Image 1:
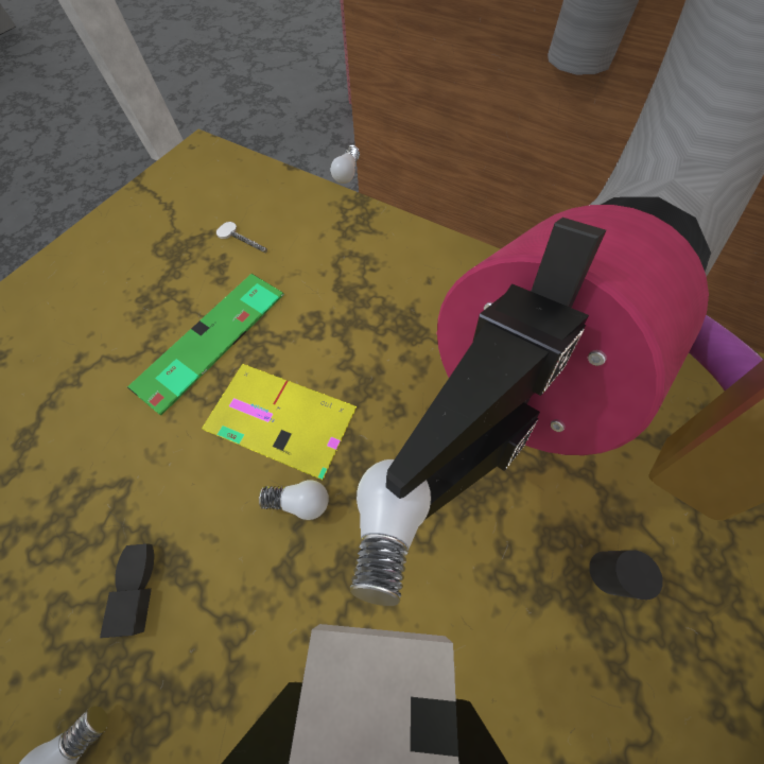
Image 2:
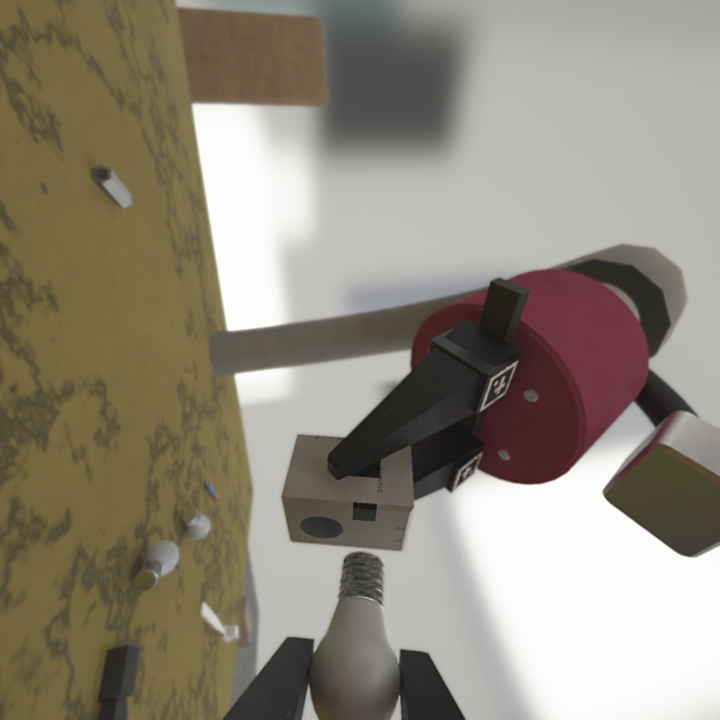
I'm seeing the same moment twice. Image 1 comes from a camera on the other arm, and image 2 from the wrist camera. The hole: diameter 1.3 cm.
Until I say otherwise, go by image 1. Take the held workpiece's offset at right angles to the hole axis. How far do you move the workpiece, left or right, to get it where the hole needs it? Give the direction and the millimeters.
1.5 mm right

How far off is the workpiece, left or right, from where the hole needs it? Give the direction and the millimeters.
1.5 mm left

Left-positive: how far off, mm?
1.5 mm

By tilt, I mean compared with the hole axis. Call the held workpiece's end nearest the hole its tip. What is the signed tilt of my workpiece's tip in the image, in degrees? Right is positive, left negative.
-7°

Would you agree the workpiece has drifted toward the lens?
Yes
